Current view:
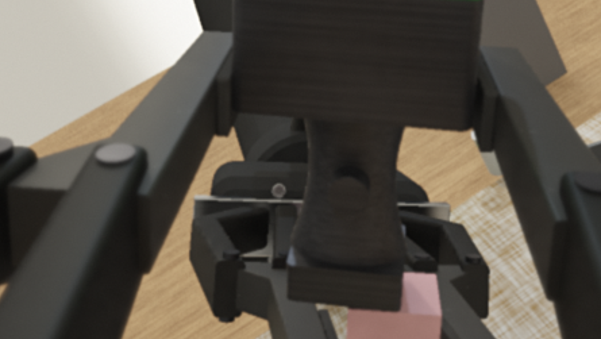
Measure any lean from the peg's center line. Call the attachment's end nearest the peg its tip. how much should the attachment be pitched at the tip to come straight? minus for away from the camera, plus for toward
+1.8°

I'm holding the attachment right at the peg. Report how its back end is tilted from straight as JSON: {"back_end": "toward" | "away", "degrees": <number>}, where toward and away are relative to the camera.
{"back_end": "toward", "degrees": 1.8}

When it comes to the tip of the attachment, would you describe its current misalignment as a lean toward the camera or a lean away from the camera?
Away

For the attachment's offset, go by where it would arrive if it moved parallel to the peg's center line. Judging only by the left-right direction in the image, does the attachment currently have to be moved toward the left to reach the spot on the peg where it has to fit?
No

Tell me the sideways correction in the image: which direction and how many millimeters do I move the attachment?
Right, 9 mm

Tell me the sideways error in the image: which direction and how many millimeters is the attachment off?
Left, 9 mm

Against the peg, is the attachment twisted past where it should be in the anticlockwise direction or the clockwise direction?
clockwise

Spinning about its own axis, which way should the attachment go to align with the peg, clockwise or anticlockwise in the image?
It should go anticlockwise.

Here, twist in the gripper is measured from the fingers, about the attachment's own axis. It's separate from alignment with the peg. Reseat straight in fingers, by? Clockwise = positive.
-3.7°

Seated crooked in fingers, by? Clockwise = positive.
+3.7°

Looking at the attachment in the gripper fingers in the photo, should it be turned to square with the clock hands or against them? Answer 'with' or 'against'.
against
